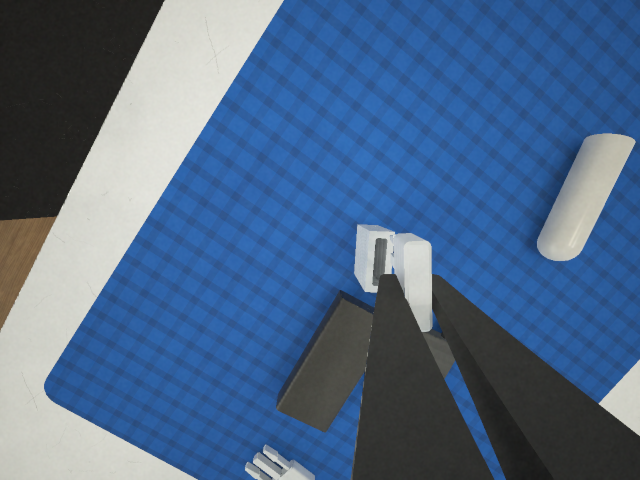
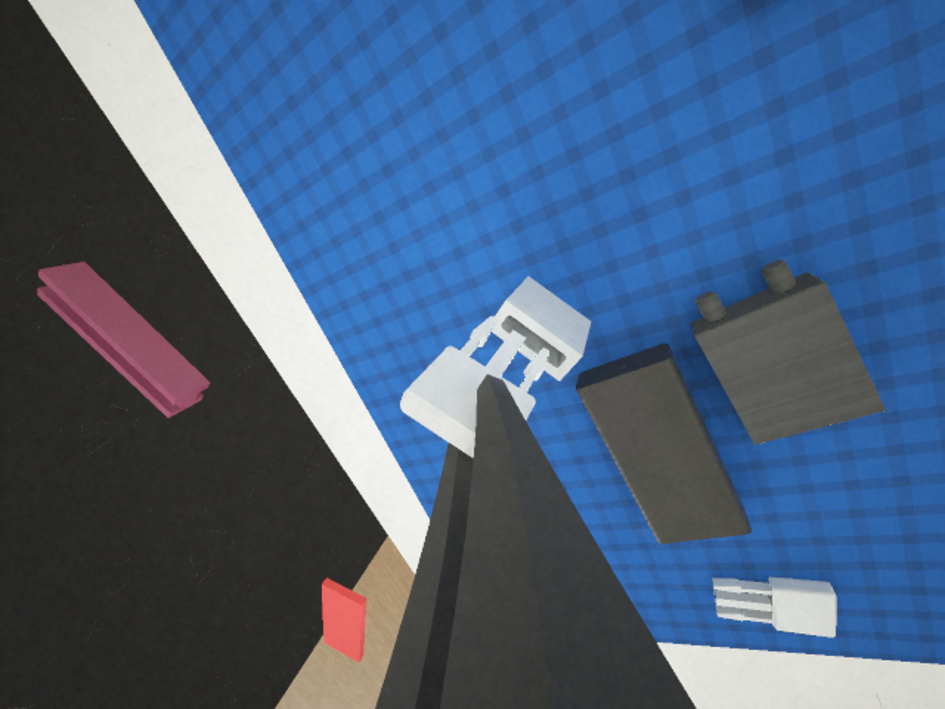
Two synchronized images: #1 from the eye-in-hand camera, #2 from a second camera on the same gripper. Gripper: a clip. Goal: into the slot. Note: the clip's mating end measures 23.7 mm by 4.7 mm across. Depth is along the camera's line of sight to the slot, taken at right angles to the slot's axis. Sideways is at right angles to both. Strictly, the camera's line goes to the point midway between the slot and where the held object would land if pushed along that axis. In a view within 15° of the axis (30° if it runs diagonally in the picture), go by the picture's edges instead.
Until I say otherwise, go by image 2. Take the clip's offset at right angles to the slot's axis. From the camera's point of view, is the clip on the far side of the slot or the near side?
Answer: The near side

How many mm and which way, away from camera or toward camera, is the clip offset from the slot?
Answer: 4.2 mm toward the camera.

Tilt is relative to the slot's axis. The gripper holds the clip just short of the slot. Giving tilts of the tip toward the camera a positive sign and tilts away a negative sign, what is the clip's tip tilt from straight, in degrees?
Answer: +9°

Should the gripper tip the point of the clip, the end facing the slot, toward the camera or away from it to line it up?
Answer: Away from it

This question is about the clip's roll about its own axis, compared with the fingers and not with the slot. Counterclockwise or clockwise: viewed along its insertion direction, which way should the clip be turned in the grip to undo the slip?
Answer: It should be turned clockwise in the grip.

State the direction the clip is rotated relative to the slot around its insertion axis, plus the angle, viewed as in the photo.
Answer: counterclockwise, 6°

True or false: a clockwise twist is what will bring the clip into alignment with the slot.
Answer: True

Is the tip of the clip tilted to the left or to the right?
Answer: The tip is tilted to the right.

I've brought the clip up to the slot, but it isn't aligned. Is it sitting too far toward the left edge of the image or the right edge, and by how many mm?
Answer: The left edge, 5.1 mm

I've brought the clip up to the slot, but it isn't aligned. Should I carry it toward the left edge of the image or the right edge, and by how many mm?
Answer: The right edge, 5.1 mm

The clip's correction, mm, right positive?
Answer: 5.1 mm
